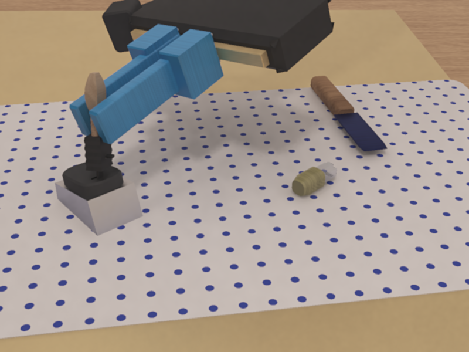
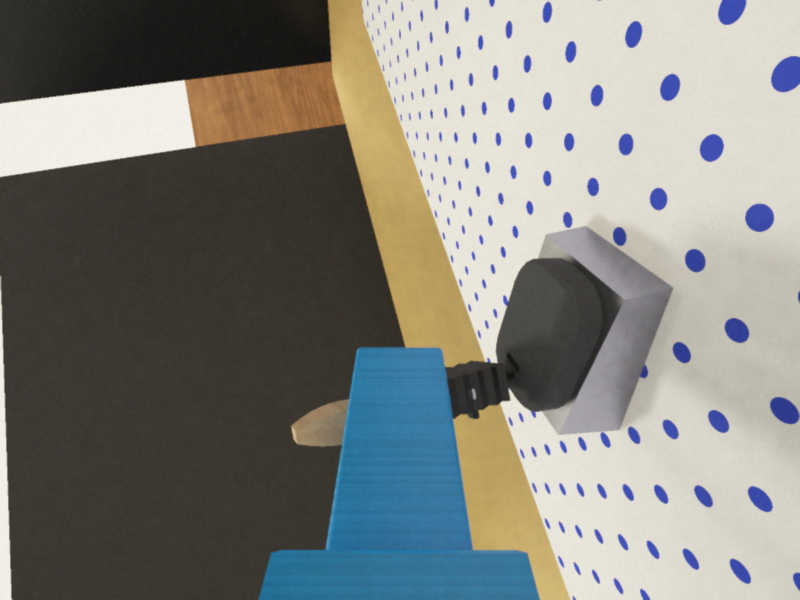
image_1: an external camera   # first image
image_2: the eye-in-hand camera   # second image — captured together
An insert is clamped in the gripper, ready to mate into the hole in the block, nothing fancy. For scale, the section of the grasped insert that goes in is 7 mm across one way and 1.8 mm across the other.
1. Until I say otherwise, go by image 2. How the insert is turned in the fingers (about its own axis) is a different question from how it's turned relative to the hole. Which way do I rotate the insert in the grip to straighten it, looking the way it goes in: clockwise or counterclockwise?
clockwise
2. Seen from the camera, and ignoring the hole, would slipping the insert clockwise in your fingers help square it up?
Yes
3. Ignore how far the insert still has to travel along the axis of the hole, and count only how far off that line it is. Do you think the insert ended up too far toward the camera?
No
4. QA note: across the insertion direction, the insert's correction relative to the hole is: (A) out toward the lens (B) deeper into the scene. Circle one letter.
A
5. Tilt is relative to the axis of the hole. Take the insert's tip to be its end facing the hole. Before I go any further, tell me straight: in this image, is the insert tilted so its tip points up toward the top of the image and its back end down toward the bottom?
Yes
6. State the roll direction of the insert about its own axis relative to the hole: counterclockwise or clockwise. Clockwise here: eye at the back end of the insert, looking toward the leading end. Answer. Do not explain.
Counterclockwise
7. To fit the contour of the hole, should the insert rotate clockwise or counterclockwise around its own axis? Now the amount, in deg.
Clockwise, 38°
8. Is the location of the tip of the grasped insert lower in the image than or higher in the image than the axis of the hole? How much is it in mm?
Lower, 3.4 mm
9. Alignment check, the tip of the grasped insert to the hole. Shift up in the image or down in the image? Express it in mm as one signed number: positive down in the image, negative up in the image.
-3.4
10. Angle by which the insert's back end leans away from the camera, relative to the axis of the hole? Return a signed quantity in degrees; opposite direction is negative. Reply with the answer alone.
-6
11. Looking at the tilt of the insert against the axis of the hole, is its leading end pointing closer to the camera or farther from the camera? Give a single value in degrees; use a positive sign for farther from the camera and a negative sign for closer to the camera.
6
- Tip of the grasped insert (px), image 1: (100, 177)
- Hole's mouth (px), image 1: (96, 177)
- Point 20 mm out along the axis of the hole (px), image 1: (90, 148)
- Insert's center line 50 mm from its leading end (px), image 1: (95, 100)
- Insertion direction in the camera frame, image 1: [0.12, 0.92, 0.38]
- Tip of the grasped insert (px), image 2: (507, 374)
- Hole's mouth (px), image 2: (512, 362)
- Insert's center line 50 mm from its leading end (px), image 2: (359, 416)
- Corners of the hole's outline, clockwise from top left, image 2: (508, 351), (519, 368), (517, 373), (506, 357)
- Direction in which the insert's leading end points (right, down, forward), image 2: [0.90, -0.16, 0.40]
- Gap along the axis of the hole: 0.6 mm
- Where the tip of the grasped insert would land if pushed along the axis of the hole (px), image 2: (509, 374)
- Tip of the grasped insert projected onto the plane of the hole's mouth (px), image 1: (100, 178)
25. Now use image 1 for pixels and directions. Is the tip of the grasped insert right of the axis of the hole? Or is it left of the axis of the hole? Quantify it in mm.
Right, 2.2 mm
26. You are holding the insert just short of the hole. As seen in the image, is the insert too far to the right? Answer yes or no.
Yes
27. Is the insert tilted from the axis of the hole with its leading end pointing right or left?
Left
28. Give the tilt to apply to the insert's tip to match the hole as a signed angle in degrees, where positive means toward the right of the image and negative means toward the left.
+9°
